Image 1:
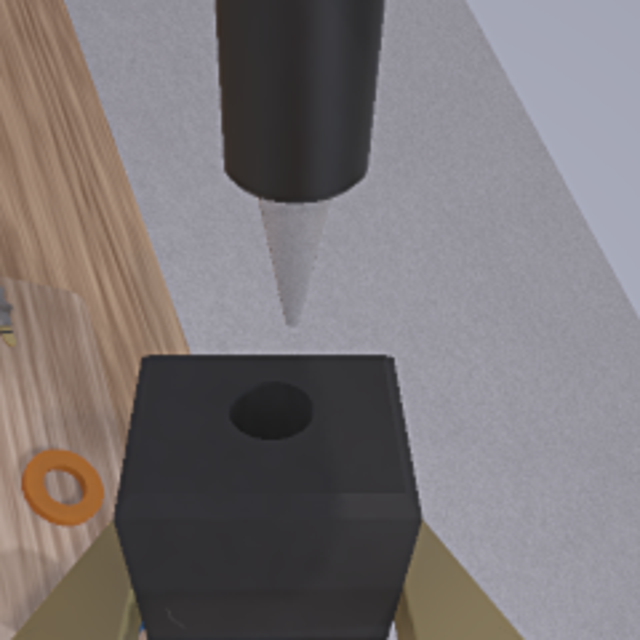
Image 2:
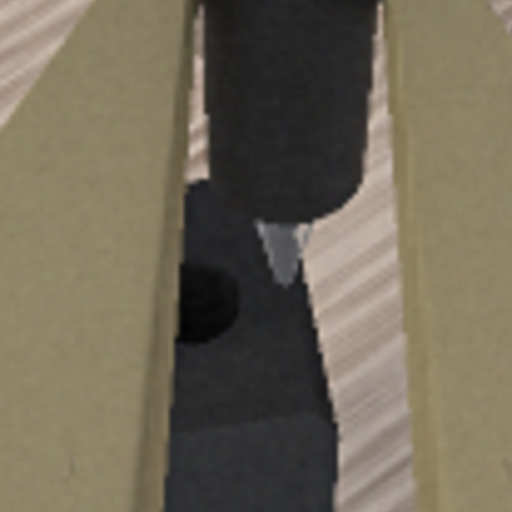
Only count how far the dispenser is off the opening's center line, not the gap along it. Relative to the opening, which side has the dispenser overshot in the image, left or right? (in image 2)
Right
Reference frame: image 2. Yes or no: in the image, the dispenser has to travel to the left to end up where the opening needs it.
Yes
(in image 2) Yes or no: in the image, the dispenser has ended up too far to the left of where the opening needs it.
No
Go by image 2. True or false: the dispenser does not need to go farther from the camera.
False
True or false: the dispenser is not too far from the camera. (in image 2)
True
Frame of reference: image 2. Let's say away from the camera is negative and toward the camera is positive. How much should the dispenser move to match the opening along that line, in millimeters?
-1.9 mm
